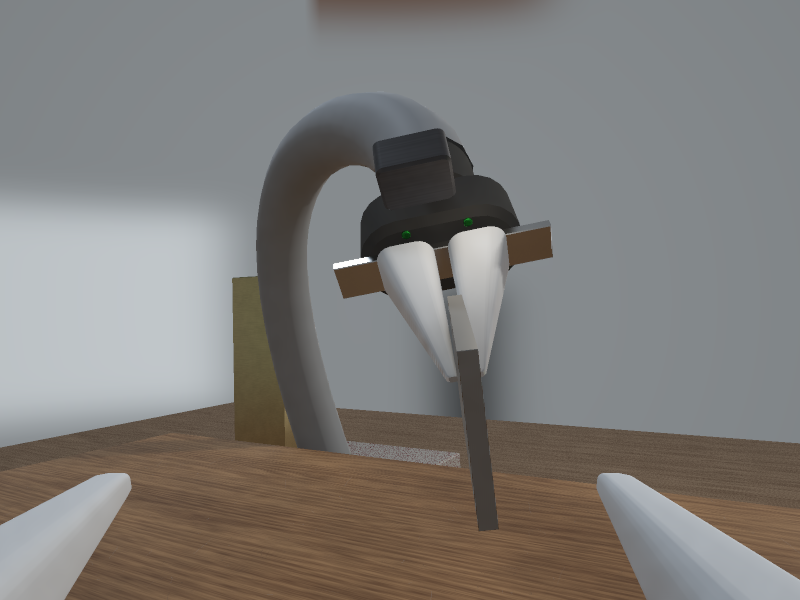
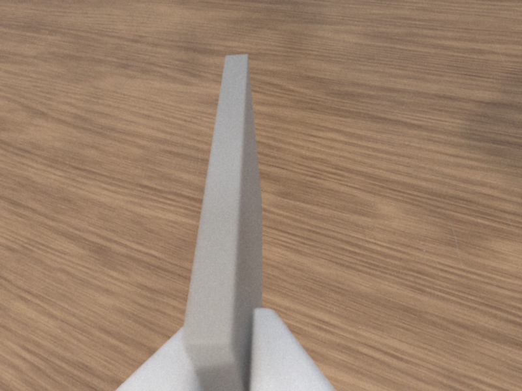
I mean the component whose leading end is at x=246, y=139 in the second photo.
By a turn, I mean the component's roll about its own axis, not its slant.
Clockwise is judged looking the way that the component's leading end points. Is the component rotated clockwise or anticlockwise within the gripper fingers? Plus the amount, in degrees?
4° anticlockwise
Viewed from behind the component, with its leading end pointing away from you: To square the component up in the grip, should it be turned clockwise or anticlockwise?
Clockwise
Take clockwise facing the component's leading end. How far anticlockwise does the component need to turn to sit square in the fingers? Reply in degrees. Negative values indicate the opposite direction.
+4
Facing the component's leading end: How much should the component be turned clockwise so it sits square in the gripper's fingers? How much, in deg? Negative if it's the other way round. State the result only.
-4
